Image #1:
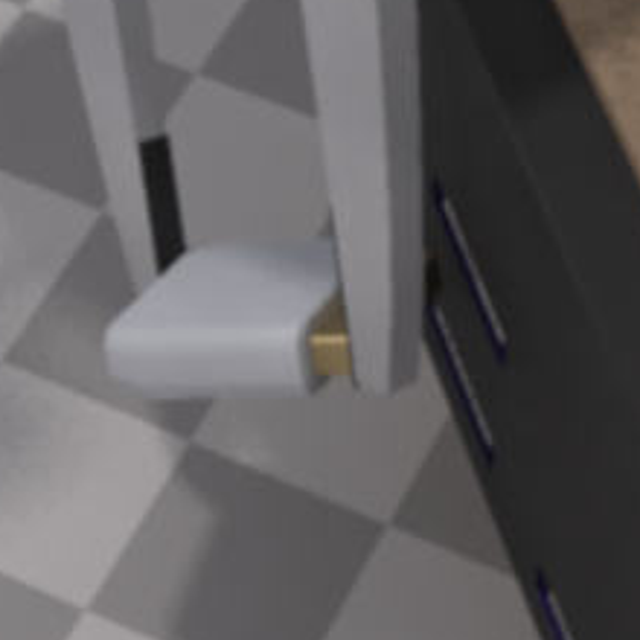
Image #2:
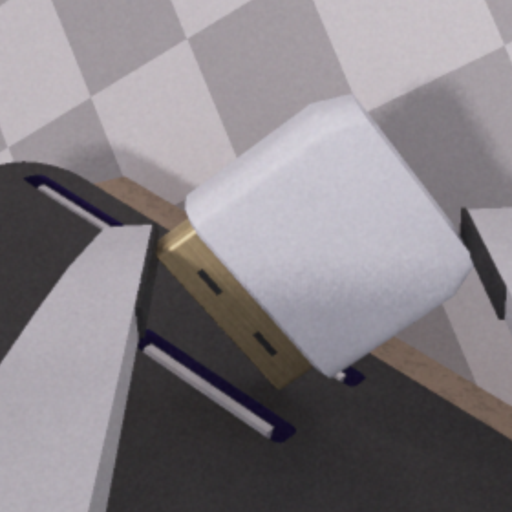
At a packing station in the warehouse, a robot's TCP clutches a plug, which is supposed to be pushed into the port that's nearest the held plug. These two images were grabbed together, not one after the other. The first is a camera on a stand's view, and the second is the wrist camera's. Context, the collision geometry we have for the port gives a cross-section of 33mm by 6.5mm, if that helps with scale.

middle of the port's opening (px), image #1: (468, 270)
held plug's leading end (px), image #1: (405, 312)
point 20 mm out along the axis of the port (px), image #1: (333, 300)
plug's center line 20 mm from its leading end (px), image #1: (275, 315)
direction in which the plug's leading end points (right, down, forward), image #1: [0.91, -0.04, -0.41]
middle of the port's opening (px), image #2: (208, 382)
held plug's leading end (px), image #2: (219, 317)
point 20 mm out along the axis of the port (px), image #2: (245, 279)
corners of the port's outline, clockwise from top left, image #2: (122, 337), (146, 326), (299, 430), (279, 445)
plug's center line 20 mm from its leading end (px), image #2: (316, 248)
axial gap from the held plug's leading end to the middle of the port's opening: 10.3 mm
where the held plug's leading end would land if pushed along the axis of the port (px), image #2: (201, 368)
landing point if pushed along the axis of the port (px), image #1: (474, 296)
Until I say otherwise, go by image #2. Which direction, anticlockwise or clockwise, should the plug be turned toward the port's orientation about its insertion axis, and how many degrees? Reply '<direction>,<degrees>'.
clockwise,34.2
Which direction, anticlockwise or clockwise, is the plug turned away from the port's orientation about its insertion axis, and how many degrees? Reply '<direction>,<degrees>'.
anticlockwise,34.2
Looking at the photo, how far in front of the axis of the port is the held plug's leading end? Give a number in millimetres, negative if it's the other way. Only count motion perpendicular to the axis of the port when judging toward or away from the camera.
-3.3
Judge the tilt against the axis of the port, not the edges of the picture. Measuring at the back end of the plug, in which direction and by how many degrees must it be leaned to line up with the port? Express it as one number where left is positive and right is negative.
+34.0°
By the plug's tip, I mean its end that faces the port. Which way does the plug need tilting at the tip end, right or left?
Right
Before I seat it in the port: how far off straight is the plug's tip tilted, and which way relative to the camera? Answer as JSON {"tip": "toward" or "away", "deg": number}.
{"tip": "toward", "deg": 7.6}
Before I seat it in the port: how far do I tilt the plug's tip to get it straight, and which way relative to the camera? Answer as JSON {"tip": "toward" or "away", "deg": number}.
{"tip": "away", "deg": 7.6}
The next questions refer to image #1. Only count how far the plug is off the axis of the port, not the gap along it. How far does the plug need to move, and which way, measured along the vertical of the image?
3.8 mm toward the top
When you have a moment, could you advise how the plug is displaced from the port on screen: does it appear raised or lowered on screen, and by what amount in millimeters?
Lowered, 3.8 mm
